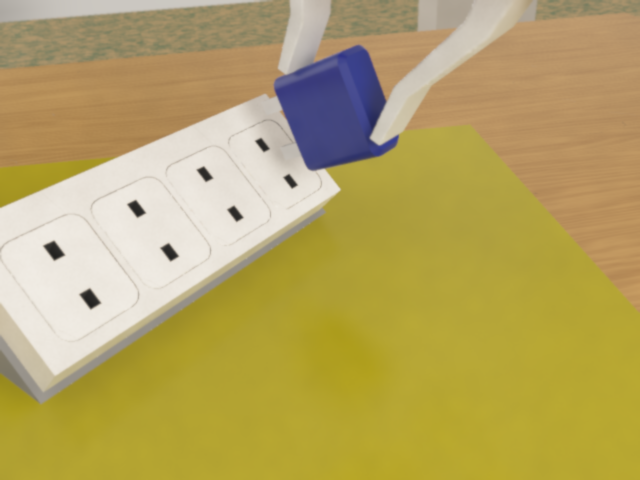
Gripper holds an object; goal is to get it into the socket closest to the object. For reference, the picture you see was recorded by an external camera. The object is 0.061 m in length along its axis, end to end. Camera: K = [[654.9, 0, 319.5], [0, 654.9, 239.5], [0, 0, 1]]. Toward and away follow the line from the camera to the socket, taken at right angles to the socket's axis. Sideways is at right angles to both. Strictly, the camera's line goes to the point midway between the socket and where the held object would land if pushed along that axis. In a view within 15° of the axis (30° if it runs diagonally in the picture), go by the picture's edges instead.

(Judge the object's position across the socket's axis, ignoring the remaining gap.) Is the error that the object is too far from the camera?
Yes
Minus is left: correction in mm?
10 mm
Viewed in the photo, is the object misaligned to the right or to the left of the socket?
Left
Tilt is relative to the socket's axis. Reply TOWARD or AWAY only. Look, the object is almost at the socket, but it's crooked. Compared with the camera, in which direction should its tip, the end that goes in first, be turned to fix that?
TOWARD
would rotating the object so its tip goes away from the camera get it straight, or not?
no
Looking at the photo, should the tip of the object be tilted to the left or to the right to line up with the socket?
To the right.
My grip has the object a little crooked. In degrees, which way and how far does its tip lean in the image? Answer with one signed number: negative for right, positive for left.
21.2°
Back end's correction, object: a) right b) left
b
